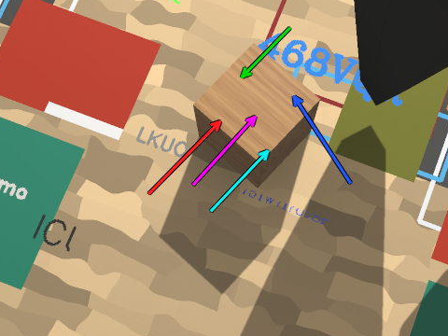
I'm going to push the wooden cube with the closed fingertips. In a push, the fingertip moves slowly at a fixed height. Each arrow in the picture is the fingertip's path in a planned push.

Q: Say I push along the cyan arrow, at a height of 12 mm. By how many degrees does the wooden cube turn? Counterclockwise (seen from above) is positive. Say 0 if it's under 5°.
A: 23
